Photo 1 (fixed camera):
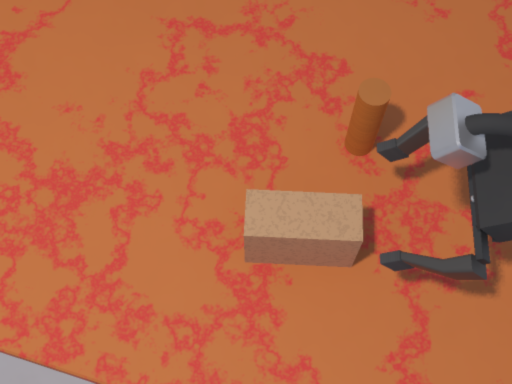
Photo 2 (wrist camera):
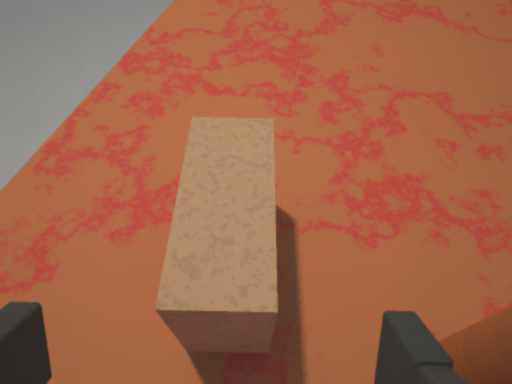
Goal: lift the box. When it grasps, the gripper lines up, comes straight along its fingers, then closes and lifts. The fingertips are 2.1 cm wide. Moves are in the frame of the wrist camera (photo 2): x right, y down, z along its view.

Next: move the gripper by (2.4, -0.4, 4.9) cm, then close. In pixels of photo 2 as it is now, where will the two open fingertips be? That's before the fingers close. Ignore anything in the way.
(180, 278) and (392, 283)

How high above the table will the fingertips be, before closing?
5.6 cm

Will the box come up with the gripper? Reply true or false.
false
